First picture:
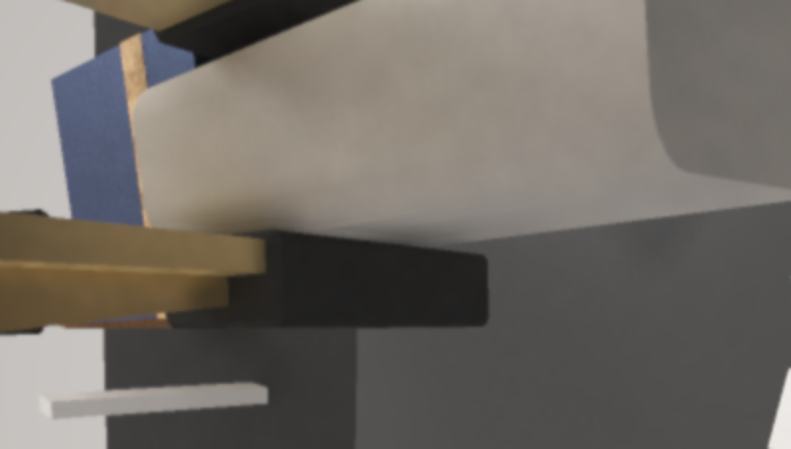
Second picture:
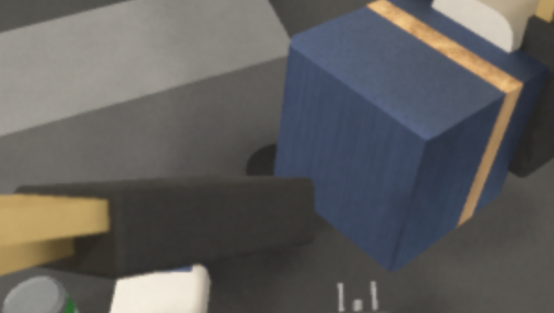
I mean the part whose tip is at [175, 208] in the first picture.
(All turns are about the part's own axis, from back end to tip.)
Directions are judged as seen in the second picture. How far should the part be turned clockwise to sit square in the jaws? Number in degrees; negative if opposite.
-5
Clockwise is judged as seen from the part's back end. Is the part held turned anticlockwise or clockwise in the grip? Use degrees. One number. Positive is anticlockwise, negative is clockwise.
5
